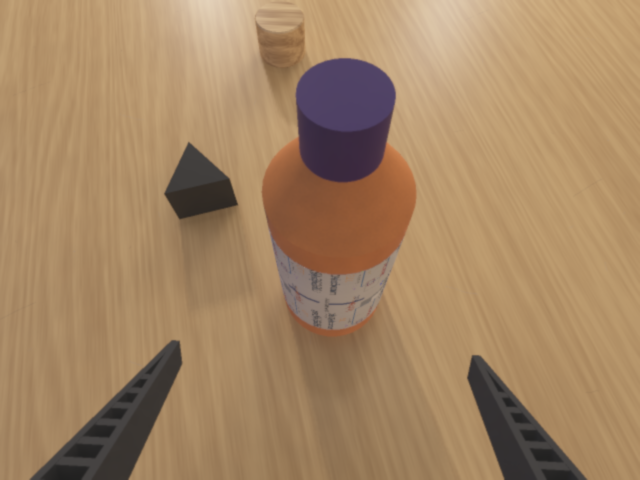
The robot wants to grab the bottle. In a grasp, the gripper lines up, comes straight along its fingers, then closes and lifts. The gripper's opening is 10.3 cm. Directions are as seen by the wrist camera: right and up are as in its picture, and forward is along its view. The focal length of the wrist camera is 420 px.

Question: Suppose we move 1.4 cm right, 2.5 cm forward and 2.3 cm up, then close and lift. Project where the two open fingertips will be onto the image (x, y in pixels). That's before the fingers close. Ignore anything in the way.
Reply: (234, 281) and (481, 292)

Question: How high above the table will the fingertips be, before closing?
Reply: 7.6 cm

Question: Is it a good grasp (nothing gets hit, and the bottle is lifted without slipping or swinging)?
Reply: No

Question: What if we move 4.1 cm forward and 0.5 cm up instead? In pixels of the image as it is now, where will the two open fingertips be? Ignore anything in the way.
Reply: (210, 318) and (436, 329)

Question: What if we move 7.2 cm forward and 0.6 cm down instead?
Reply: (226, 327) and (420, 337)

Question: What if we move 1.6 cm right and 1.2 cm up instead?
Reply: (226, 318) and (515, 332)

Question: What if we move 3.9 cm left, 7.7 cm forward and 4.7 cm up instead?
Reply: (157, 227) and (346, 235)

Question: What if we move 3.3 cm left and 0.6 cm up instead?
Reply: (89, 335) and (376, 349)

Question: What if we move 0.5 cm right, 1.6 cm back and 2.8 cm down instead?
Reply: (179, 452) and (503, 470)
